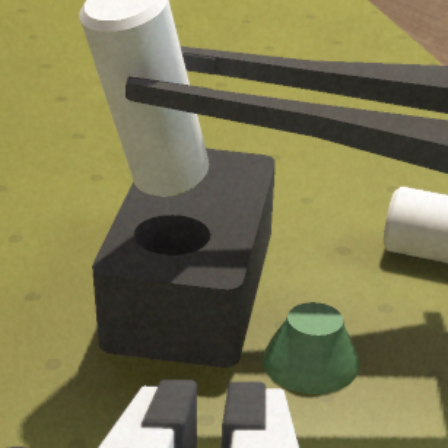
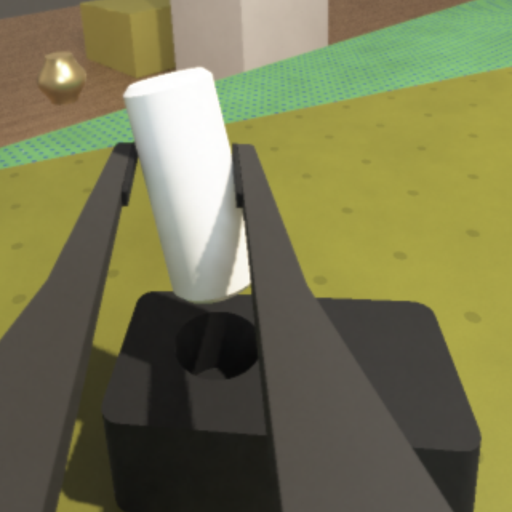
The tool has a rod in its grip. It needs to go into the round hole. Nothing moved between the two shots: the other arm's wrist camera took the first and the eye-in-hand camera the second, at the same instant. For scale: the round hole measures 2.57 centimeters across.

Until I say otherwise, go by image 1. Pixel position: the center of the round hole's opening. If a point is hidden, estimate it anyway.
[172, 234]
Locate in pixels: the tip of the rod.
[172, 175]
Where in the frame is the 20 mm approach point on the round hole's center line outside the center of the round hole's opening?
[171, 180]
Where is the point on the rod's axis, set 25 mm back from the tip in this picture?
[153, 108]
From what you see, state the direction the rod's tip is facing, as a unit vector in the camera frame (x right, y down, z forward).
[0.15, 0.60, 0.78]
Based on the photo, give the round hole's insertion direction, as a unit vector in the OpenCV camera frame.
[-0.06, 0.74, 0.67]
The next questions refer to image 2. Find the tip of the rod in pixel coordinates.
[216, 282]
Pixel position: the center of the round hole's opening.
[217, 343]
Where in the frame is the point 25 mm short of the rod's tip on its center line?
[195, 198]
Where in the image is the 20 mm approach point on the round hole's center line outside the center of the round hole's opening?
[213, 285]
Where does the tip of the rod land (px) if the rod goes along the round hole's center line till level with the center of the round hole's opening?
[221, 344]
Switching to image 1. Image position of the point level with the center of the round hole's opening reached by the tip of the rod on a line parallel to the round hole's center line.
[173, 233]
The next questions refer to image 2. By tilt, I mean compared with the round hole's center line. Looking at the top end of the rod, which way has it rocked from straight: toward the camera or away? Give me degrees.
Away from the camera, 12°
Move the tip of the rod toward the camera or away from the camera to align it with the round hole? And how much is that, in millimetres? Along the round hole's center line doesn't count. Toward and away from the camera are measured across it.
away, 0.3 mm
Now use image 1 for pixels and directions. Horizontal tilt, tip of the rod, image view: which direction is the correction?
Left
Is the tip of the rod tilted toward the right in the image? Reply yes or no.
yes
